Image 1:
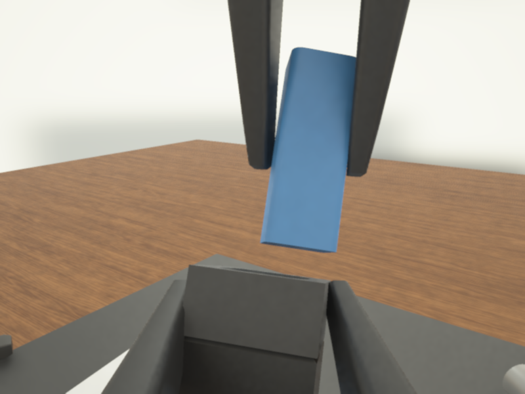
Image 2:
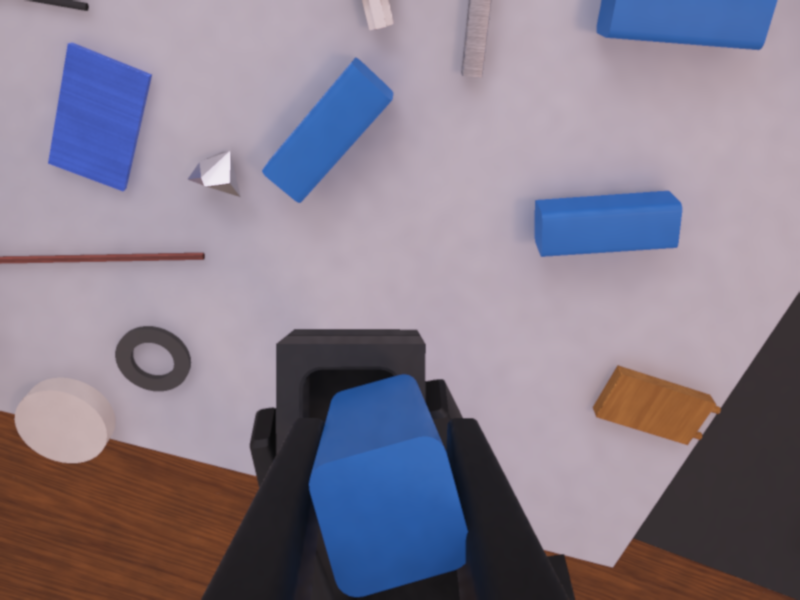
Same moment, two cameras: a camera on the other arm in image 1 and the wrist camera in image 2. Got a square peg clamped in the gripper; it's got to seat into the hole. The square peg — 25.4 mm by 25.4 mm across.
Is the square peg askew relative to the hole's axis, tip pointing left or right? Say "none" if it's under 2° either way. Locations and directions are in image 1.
none
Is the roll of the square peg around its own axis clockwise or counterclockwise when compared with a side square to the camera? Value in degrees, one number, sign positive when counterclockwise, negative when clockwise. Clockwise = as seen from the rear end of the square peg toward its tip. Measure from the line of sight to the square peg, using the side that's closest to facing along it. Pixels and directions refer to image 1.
9
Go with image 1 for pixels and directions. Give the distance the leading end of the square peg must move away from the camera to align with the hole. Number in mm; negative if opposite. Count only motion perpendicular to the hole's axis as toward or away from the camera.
1.1
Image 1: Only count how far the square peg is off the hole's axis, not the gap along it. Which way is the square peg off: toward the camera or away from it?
Toward the camera, 1.1 mm.
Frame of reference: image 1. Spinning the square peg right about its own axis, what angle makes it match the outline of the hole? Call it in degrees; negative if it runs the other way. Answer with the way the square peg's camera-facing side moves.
-15
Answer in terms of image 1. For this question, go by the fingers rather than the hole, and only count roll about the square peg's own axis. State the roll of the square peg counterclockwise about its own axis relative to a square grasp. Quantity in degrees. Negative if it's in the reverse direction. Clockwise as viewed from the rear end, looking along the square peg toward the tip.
15
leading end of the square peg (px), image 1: (296, 247)
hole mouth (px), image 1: (267, 273)
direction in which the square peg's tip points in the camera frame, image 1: [-0.14, 0.98, -0.14]
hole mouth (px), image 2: (351, 418)
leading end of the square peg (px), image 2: (382, 425)
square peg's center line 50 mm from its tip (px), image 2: (387, 481)
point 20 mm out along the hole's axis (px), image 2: (348, 435)
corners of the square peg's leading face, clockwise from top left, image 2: (327, 395), (414, 371), (437, 456), (351, 480)
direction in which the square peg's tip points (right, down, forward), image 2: [-0.05, -0.05, 1.00]
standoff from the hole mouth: 10.6 mm
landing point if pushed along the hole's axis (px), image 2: (382, 417)
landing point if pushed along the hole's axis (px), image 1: (292, 276)
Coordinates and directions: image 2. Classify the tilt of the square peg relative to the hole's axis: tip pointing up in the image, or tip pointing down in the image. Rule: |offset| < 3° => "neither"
neither
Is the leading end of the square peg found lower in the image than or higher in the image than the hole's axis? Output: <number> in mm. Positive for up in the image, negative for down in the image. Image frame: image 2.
0.2
